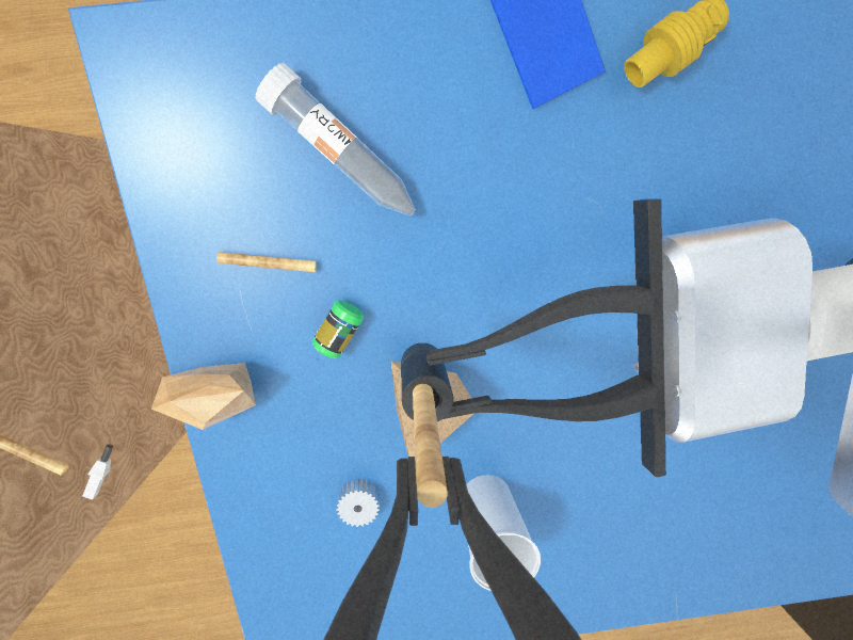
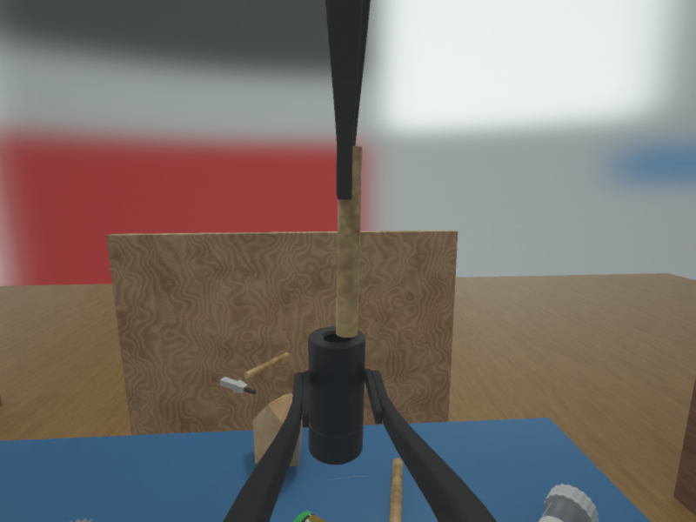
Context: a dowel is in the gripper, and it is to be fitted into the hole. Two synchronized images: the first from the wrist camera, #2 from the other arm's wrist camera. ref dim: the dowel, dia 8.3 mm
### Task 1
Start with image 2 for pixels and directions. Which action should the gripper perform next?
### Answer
Shift the dowel 3.7 mm to the left and 1.8 mm nearer to the camera. Then push it straight in.
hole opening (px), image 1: (427, 400)
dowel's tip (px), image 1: (422, 393)
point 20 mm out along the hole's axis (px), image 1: (431, 422)
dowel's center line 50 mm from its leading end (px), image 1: (428, 457)
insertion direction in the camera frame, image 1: [-0.06, -0.25, 0.97]
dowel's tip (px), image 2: (346, 333)
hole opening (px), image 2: (337, 336)
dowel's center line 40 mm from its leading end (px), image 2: (348, 229)
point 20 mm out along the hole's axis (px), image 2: (337, 284)
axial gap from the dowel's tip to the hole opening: 0.4 mm
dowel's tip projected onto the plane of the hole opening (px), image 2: (346, 334)
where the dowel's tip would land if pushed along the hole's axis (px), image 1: (422, 392)
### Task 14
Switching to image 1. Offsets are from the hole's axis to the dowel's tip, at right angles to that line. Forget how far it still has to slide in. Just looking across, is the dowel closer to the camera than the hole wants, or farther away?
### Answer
closer
